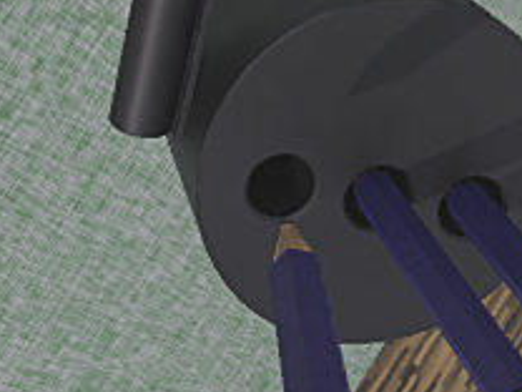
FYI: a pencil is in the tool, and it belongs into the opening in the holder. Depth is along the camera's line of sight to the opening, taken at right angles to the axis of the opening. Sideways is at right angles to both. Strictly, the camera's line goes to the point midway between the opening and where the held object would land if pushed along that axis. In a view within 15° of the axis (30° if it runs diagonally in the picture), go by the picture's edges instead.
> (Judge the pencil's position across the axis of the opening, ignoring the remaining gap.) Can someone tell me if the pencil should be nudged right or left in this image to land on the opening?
It should be nudged right.
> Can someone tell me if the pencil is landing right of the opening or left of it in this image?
It's landing left of it.
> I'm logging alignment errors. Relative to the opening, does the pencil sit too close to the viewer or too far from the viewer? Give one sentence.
It sits too close to the viewer.
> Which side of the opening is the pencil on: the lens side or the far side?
the lens side
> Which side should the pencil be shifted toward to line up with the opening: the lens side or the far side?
the far side
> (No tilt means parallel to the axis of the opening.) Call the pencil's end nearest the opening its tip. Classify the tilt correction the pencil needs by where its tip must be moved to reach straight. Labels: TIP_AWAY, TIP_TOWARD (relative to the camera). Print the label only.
TIP_TOWARD
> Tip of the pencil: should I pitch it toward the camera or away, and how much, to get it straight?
Toward, 8°
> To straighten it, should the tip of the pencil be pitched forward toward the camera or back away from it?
The tip should be pitched forward toward the camera.
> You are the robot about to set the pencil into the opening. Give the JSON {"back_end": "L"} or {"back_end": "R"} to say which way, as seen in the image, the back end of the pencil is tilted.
{"back_end": "L"}
